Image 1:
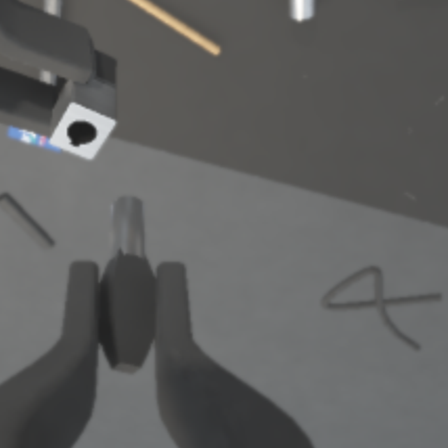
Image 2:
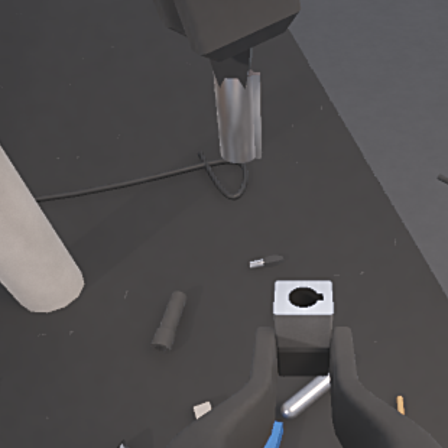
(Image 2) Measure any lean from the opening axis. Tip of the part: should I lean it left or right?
Right.

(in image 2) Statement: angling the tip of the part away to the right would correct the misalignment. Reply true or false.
true

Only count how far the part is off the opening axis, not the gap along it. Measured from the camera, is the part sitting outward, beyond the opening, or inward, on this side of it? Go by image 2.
Outward

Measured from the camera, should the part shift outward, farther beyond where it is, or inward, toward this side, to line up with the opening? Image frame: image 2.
Inward

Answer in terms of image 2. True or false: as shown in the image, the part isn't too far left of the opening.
False

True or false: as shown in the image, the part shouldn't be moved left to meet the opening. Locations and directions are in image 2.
True
